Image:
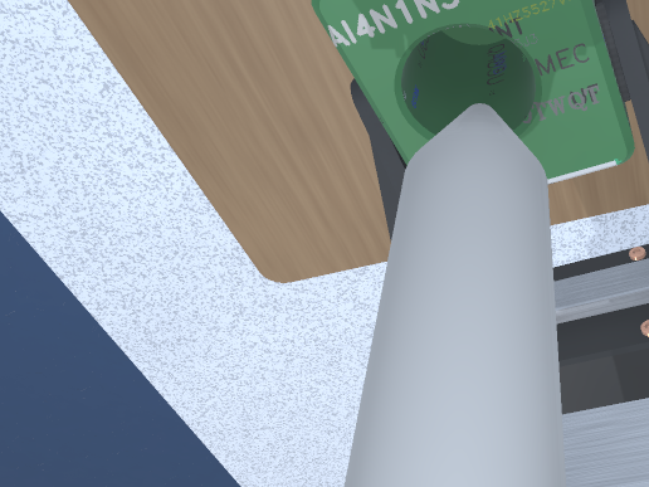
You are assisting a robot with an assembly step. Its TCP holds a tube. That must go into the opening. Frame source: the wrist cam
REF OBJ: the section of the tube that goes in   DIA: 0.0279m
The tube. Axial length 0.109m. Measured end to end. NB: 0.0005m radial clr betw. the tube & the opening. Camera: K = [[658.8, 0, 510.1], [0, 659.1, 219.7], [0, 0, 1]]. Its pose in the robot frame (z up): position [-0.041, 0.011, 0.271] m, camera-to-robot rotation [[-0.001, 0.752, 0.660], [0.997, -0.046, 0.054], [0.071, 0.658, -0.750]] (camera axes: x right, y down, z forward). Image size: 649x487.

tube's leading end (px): (480, 116)
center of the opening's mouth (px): (468, 92)
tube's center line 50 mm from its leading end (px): (469, 287)
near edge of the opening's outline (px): (472, 30)
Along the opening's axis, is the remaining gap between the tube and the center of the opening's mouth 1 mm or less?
yes
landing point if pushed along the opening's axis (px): (480, 116)
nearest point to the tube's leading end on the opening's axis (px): (468, 92)
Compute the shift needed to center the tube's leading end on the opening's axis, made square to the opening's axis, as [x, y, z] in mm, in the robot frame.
[-6.1, -2.4, 0.0]
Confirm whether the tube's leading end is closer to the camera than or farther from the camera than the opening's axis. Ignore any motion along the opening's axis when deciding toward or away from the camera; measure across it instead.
farther
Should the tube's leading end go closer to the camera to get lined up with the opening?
yes
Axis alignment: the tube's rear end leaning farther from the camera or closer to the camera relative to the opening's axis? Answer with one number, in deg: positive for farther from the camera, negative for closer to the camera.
0
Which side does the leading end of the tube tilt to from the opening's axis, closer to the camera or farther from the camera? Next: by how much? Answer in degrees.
0°
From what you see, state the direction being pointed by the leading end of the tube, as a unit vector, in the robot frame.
[-0.02, 0.07, -1.00]
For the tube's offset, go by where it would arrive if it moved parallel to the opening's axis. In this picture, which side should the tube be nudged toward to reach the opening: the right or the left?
It should be nudged toward the left.
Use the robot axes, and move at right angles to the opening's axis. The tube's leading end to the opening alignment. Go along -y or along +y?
-y
